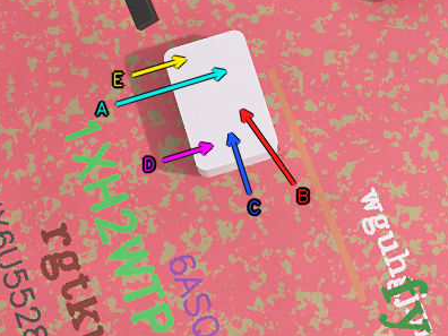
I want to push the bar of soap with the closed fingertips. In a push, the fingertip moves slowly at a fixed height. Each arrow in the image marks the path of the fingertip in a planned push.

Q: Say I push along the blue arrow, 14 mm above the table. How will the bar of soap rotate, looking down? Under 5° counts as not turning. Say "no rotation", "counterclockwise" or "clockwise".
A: no rotation
